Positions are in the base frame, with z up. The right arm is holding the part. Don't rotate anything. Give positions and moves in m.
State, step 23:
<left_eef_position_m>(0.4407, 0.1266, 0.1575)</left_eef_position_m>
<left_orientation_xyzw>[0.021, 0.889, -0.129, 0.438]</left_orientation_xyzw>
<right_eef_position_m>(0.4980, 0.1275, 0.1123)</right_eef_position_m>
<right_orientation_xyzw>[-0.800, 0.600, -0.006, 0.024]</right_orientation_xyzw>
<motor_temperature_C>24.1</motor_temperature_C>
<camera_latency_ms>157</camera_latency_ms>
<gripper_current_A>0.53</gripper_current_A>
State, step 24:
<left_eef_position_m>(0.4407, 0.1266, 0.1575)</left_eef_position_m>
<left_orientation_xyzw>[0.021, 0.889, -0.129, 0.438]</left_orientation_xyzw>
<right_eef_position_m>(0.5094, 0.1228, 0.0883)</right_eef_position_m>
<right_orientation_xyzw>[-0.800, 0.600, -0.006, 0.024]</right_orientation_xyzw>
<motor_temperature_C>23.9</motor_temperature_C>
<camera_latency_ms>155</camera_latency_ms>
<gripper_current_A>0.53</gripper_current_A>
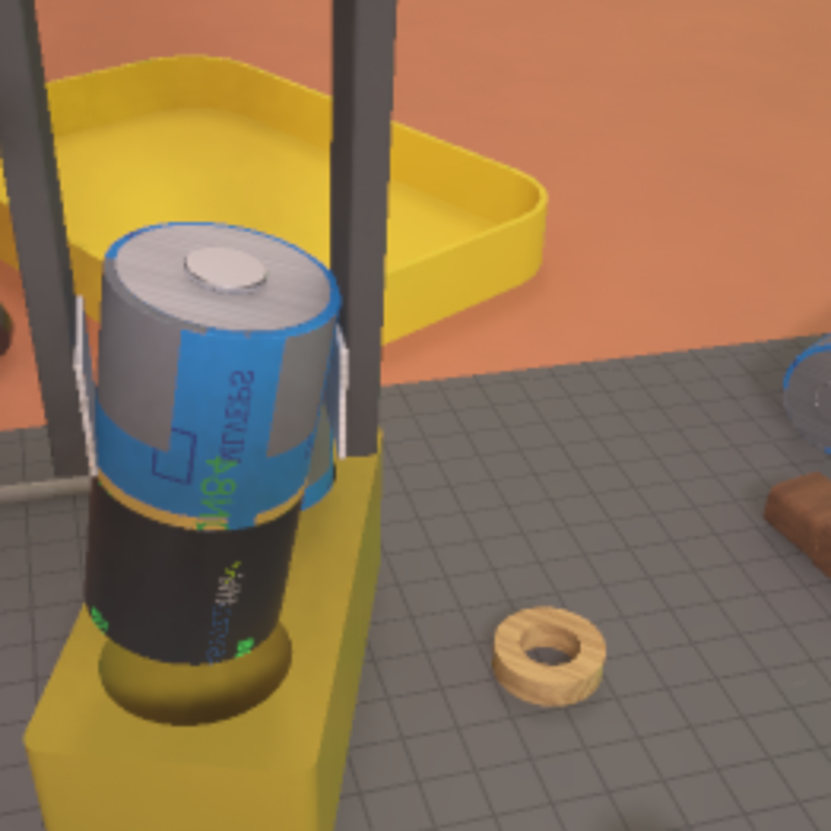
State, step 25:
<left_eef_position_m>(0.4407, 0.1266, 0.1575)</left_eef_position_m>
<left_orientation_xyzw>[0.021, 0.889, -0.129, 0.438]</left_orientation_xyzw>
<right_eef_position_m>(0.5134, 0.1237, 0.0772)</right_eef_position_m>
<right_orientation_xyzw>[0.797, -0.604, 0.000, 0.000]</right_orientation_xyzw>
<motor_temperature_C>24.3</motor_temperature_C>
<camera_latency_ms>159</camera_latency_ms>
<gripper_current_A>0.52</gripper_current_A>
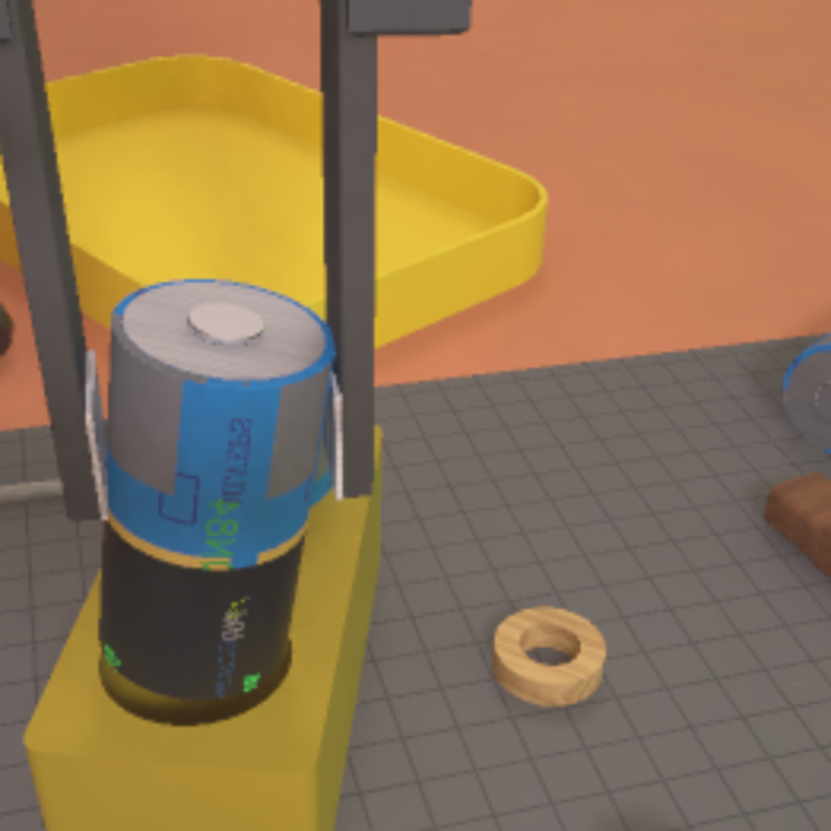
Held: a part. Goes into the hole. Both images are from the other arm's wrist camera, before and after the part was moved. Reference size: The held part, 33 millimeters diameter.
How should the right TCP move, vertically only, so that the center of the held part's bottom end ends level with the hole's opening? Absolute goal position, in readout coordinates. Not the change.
(0.5134, 0.1237, 0.0722)
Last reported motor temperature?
24.3 C
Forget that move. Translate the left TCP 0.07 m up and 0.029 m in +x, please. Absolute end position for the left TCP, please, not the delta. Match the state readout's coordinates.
(0.4697, 0.1266, 0.2275)
